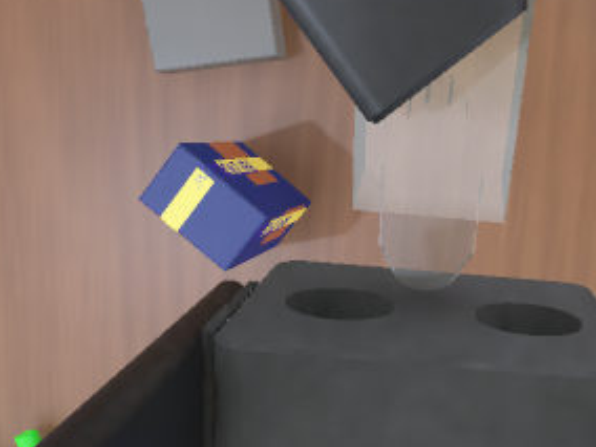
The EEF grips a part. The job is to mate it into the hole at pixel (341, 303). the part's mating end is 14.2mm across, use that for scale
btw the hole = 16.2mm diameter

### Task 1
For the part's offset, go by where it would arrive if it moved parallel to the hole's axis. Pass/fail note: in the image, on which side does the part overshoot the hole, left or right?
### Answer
Right

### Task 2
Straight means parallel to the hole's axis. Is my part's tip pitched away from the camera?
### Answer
Yes.

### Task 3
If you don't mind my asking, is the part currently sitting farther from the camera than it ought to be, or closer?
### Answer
farther
